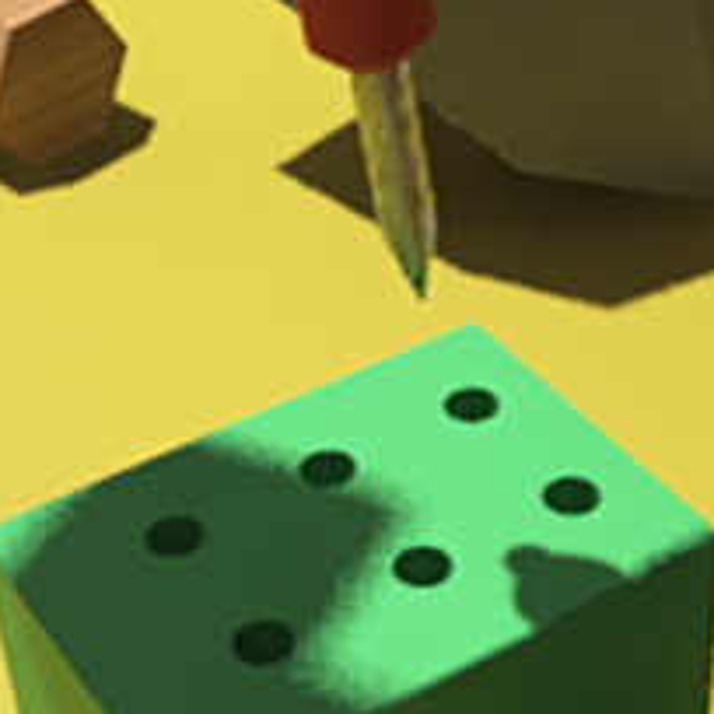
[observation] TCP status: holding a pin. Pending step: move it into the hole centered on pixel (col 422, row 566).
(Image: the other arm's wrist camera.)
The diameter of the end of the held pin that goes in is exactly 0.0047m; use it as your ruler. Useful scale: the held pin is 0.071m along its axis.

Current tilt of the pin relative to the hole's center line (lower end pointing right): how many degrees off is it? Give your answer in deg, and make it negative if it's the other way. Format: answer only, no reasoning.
7.0
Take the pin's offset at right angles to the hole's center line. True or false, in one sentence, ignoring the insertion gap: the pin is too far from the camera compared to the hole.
True, it is too far from the camera.
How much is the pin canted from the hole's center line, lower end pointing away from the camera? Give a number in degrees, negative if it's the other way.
-1.3
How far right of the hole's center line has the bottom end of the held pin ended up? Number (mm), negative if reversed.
0.9
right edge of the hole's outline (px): (454, 565)
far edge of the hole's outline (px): (422, 545)
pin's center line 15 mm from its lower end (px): (392, 144)
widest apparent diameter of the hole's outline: 63 px
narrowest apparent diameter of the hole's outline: 43 px
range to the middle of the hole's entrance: 17.7 cm
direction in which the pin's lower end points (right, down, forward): [0.17, 0.77, 0.62]
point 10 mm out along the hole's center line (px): (419, 481)
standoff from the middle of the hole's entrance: 23.5 mm
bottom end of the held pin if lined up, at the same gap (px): (413, 355)
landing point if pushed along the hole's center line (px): (430, 507)
